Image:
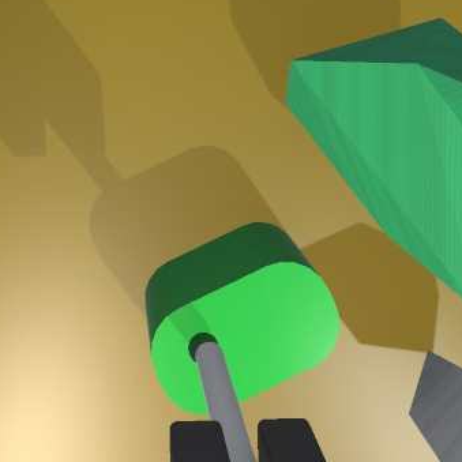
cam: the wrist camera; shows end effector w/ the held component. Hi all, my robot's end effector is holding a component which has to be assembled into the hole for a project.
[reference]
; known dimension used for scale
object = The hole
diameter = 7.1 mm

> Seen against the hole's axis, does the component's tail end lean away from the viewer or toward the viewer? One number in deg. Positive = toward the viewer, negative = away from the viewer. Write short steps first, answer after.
Leading end at (209, 355)
20 mm back along its center line: (235, 453)
If it were straight, that would be at (234, 445)
The difference has a component of 8.0 px away from the viewer
At about 5.93 px/mm, that's 8.0 / 5.93 = 1.3 mm
Its tail end leans asin(1.3 / 20) = 4° that way, so its leading end points toward the viewer
Answer: -4

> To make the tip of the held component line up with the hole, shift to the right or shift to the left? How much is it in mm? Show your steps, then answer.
Leading end at (209, 355), hole at (203, 348)
Gap along the axis ≈ 2.9 mm
Pushed straight in, it lands at (206, 345)
Its miss has a component of 3.5 px to the right
Scale that way ≈ 4.36 px/mm
Offset = 3.5 / 4.36 = 0.8 mm
Answer: left, 0.8 mm

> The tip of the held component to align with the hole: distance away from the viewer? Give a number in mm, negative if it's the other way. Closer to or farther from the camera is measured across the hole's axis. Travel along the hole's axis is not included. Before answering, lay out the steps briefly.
Leading end at (209, 355), hole at (203, 348)
Gap along the axis ≈ 2.9 mm
Pushed straight in, it lands at (206, 345)
Its miss has a component of 2.0 px toward the viewer
Scale that way ≈ 4.56 px/mm
Offset = 2.0 / 4.56 = 0.4 mm
Answer: 0.4

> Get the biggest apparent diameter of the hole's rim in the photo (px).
32 px

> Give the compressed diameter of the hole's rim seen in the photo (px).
31 px

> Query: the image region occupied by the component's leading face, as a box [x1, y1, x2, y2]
[195, 342, 223, 369]

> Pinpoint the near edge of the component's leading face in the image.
(205, 342)

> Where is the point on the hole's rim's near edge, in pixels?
(199, 332)

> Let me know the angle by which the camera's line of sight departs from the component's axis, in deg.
42 degrees

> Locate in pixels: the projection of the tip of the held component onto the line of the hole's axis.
(206, 358)
